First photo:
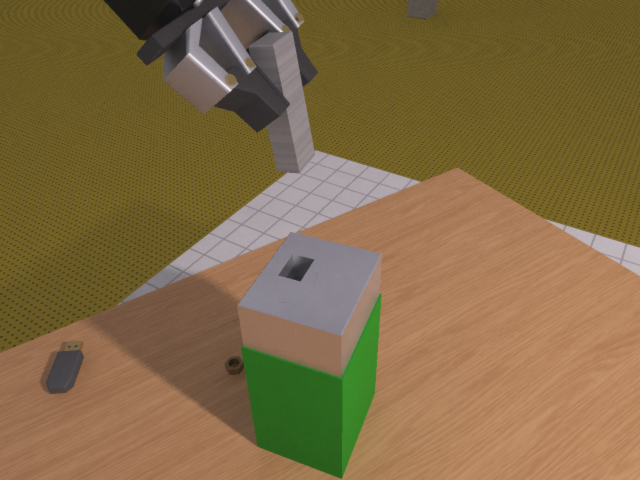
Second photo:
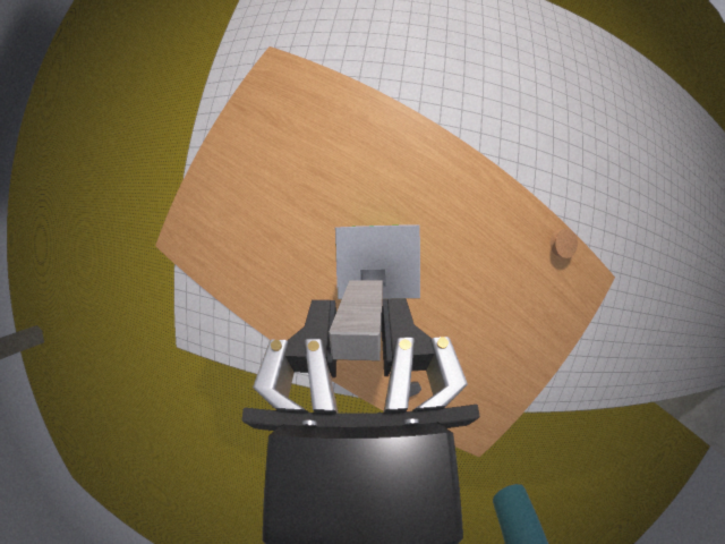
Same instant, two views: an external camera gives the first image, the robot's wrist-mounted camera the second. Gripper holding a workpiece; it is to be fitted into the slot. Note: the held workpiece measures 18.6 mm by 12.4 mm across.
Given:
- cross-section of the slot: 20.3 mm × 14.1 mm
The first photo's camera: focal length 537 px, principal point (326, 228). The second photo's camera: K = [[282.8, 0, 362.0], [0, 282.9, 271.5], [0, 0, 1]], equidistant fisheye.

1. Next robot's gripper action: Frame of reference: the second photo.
Tilt the workpiece's rear end 8.4° toward the top of the picture, pivoting on its tip. Shift the workpiece 3.6 mm toward the bottom of the picture. Then guide it straight in.

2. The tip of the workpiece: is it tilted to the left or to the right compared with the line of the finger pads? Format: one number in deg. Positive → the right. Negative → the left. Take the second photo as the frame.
5.2
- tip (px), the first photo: (296, 164)
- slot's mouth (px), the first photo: (296, 267)
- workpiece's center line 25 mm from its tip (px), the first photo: (287, 117)
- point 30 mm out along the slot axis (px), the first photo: (294, 226)
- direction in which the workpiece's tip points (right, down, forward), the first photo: [0.15, 0.81, 0.56]
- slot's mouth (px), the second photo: (373, 278)
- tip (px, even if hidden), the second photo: (366, 290)
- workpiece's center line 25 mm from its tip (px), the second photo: (362, 307)
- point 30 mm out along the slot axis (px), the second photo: (370, 284)
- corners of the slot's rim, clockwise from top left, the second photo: (360, 269), (385, 269), (385, 286), (360, 286)
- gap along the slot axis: 69.8 mm
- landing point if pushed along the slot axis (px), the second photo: (372, 273)
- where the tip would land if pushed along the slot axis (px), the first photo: (302, 268)

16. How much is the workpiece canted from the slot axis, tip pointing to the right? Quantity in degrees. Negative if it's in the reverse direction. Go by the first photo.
7.7

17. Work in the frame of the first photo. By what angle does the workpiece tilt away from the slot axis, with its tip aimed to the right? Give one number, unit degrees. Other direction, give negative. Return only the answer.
7.7
